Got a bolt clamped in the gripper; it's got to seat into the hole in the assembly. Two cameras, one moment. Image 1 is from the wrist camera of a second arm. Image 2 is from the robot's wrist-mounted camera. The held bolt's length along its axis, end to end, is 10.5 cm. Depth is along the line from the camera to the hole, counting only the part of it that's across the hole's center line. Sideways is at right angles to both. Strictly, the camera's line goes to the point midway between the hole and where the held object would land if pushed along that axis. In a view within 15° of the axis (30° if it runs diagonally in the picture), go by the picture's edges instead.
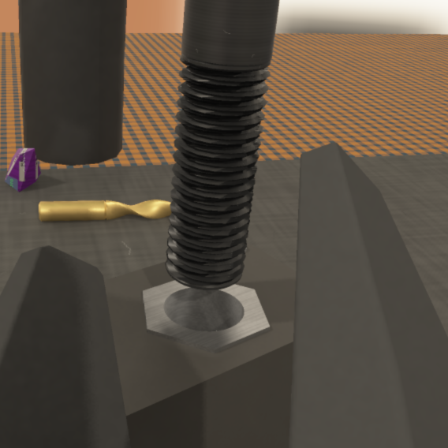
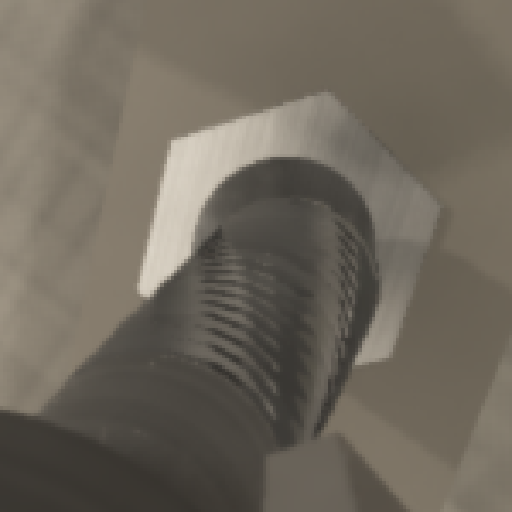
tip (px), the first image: (203, 270)
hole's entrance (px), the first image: (203, 308)
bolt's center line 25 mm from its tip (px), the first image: (213, 179)
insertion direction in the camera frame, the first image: [-0.04, 0.90, 0.44]
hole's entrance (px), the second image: (281, 250)
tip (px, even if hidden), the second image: (286, 287)
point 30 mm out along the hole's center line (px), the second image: (232, 330)
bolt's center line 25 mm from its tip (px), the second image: (236, 359)
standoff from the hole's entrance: 10 mm
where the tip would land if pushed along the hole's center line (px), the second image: (299, 264)
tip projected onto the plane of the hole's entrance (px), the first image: (201, 302)

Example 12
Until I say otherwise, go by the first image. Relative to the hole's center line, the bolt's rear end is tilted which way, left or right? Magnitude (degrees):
1° right

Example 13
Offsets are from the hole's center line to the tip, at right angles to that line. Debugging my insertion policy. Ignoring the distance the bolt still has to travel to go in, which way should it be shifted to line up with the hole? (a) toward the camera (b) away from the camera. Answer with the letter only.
a

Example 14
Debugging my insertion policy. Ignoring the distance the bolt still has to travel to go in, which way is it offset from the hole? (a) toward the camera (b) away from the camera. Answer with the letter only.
b

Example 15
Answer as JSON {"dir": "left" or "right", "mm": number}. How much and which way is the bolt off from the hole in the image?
{"dir": "left", "mm": 1}

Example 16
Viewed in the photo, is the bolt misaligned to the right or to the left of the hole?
Left

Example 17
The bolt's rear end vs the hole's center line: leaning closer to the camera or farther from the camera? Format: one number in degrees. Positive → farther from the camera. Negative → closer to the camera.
-1
